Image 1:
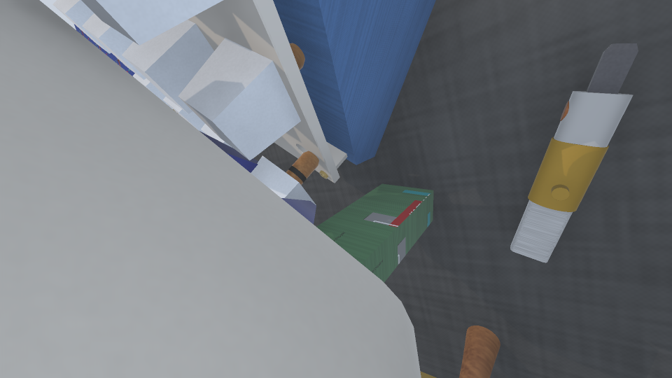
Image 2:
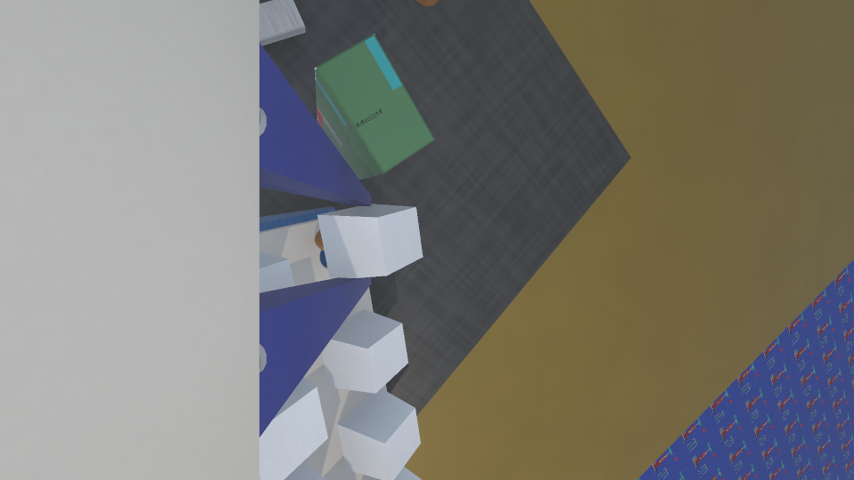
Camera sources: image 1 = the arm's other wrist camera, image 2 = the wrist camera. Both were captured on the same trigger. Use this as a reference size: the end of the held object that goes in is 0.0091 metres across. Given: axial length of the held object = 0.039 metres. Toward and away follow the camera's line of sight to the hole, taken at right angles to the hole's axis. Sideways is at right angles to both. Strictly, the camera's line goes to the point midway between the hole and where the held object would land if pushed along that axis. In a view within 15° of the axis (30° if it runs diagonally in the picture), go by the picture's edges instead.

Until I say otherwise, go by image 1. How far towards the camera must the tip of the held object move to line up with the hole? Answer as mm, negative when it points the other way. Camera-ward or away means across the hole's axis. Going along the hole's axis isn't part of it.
-6.2
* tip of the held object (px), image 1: (313, 156)
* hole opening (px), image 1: (304, 151)
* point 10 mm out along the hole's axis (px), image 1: (290, 166)
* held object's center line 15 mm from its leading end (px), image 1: (292, 180)
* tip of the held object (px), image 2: (322, 239)
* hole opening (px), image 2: (330, 256)
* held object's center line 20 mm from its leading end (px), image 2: (359, 239)
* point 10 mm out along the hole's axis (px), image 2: (347, 256)
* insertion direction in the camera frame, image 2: [-0.84, 0.00, 0.55]
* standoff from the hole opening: 0.2 mm
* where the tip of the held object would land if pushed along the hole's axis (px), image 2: (321, 239)
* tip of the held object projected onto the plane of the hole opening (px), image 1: (313, 155)
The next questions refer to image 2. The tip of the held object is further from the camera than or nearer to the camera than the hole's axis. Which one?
nearer
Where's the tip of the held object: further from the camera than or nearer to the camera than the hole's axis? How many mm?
4.4 mm nearer
